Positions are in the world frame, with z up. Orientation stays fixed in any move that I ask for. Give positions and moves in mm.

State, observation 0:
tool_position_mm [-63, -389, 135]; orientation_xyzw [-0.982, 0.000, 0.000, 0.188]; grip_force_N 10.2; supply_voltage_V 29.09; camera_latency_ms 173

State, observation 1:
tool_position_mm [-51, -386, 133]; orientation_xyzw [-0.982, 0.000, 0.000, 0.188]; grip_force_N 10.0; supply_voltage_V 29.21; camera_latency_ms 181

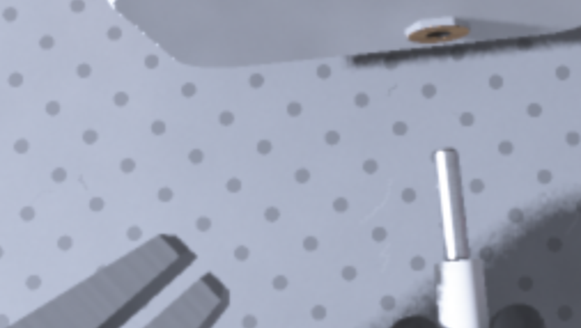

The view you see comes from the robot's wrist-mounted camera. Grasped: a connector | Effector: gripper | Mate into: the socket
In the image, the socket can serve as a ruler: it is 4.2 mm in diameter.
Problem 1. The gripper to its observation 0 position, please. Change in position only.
[-12, -3, 2]
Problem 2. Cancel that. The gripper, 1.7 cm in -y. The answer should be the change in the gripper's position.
[0, -17, 0]
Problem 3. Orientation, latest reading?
[-0.982, 0.000, 0.000, 0.188]
